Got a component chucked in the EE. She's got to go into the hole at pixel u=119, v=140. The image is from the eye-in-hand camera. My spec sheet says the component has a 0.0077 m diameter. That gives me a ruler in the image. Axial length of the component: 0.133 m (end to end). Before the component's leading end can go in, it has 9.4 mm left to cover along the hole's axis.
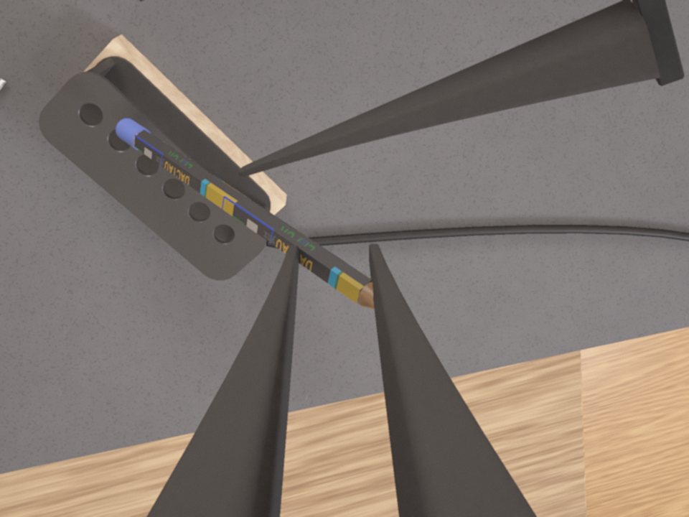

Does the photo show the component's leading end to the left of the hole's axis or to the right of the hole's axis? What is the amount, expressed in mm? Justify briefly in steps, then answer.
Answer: Leading end at (124, 128), hole at (119, 140)
Gap along the axis ≈ 9.4 mm
Pushed straight in, it lands at (131, 121)
Its miss has a component of 14.8 px to the right
Scale that way ≈ 2.76 px/mm
Offset = 14.8 / 2.76 = 5.4 mm
=> 5.4 mm right
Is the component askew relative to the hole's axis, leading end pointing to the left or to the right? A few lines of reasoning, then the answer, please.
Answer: Leading end at (124, 128)
50 mm back along its center line: (201, 180)
If it were straight, that would be at (80, 173)
The difference has a component of 108.4 px to the right
At about 3.44 px/mm, that's 108.4 / 3.44 = 31.5 mm
Its back end leans asin(31.5 / 50) = 39° that way, so its leading end points to the left
=> left
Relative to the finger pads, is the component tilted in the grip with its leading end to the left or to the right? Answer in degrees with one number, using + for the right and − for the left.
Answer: -41
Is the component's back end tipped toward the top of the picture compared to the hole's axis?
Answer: no
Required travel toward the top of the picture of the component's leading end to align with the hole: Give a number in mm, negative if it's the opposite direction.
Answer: -7.1
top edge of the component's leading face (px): (124, 120)
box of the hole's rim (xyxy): [108, 129, 130, 151]
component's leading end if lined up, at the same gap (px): (112, 147)
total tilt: 40°
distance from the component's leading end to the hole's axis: 8.9 mm
